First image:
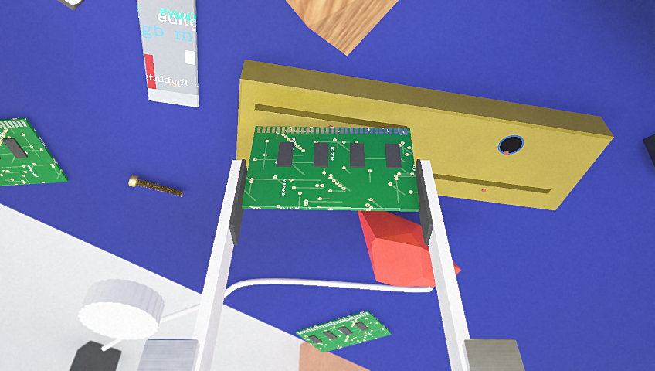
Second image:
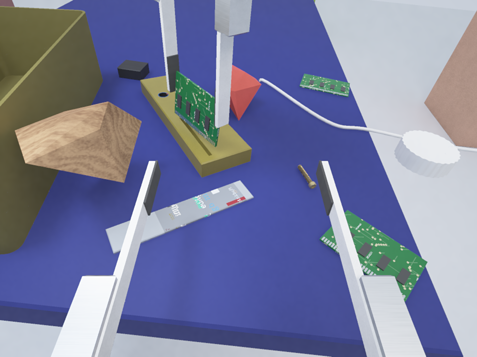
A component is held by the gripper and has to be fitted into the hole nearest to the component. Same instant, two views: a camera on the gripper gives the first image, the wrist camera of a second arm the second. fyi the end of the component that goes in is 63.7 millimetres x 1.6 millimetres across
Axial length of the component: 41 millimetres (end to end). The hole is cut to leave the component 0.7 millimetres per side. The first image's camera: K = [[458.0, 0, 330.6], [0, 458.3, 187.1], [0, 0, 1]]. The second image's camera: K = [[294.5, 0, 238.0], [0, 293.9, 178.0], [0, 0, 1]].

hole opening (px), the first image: [332, 118]
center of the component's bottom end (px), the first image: [332, 128]
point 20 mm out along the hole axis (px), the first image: [332, 149]
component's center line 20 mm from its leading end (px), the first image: [331, 164]
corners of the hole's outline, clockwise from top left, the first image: [255, 104], [407, 126], [405, 132], [254, 110]
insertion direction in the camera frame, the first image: [0.00, -0.71, 0.70]
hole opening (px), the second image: [194, 134]
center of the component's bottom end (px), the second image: [194, 128]
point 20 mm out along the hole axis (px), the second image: [193, 116]
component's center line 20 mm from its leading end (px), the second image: [196, 109]
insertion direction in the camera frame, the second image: [-0.07, 0.72, 0.69]
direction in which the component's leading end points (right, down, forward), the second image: [-0.17, 0.75, 0.64]
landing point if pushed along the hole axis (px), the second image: [194, 134]
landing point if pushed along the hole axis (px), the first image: [332, 118]
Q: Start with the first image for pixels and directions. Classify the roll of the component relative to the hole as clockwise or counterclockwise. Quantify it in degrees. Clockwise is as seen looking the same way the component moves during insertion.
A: 10 degrees counterclockwise
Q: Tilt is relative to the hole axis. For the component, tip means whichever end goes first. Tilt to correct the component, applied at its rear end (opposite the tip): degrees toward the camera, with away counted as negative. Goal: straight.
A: 7°
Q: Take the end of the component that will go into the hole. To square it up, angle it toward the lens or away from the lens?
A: Away from the lens
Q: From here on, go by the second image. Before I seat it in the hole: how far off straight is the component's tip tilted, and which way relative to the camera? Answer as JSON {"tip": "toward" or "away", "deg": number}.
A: {"tip": "toward", "deg": 3}
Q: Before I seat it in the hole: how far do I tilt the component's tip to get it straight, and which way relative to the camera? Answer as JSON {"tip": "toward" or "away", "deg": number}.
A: {"tip": "away", "deg": 3}
